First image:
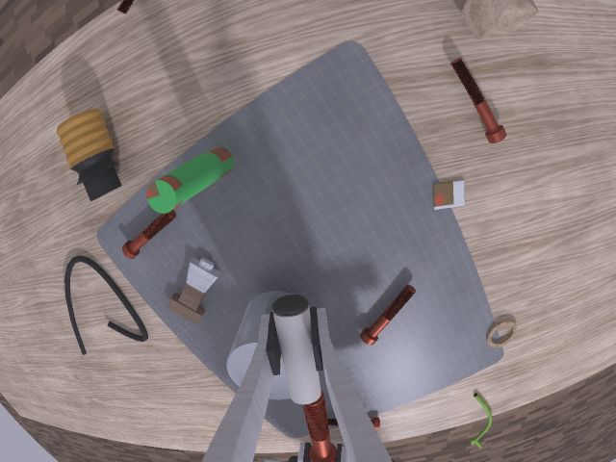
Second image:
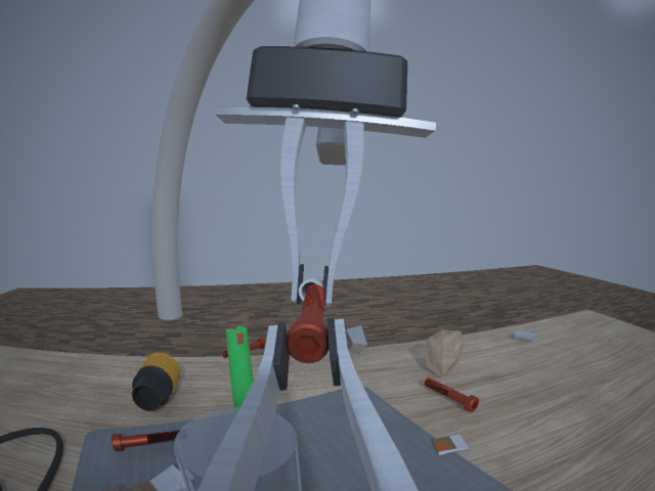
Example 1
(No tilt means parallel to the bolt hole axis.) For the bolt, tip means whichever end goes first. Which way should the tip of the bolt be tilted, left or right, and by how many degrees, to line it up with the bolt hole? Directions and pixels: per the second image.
Left, 2 degrees
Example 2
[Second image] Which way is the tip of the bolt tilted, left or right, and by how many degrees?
Right, 2 degrees
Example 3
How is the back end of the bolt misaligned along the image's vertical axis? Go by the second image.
Tilted down
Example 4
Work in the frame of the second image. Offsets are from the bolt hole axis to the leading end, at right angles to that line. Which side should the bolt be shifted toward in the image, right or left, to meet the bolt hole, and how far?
Left, 2.6 mm
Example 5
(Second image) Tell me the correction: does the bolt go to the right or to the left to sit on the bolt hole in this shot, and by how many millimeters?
To the left, 2.6 millimeters
